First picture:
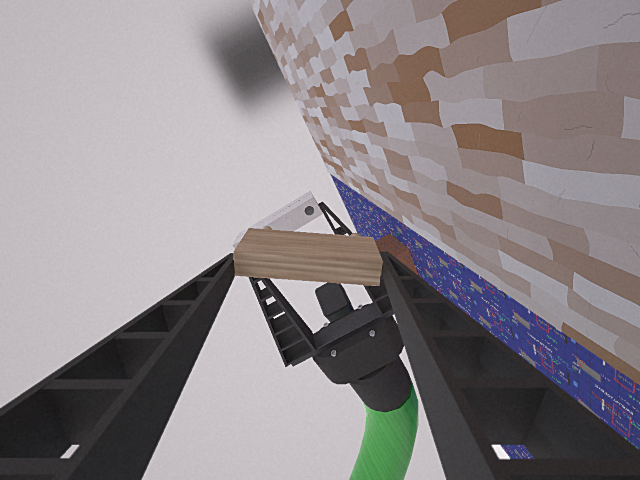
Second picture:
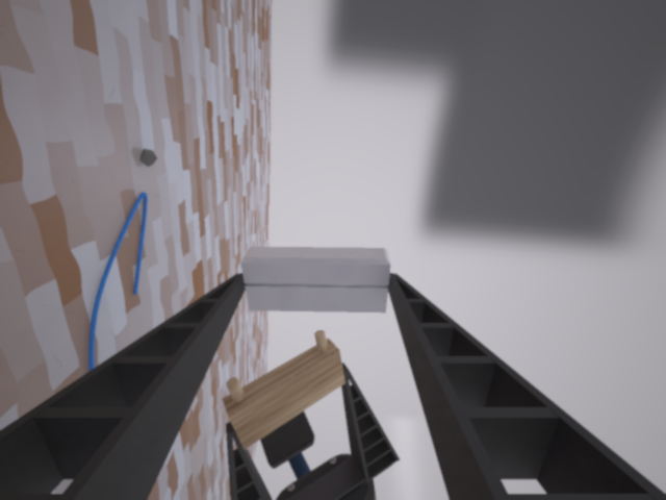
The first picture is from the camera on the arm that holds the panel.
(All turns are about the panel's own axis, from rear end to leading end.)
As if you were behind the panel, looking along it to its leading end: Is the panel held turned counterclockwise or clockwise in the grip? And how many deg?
clockwise, 5 degrees
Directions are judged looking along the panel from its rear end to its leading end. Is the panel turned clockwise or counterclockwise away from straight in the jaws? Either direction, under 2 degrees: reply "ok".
clockwise
